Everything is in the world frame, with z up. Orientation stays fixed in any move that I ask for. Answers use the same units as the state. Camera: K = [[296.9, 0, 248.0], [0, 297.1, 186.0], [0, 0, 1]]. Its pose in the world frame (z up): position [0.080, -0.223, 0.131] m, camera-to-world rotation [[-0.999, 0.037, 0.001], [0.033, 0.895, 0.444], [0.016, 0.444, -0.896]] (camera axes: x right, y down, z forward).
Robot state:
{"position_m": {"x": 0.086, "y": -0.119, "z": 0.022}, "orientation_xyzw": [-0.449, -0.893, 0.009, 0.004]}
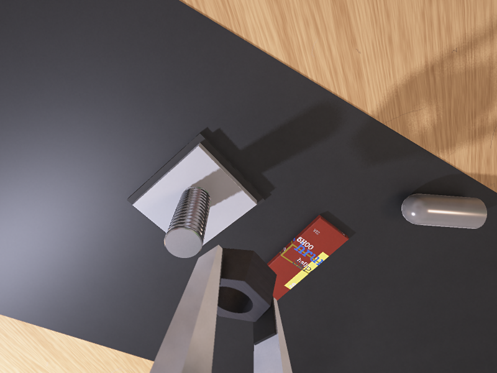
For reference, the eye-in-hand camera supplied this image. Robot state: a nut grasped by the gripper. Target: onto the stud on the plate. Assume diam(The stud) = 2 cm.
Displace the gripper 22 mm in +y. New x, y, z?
{"x": 0.086, "y": -0.097, "z": 0.022}
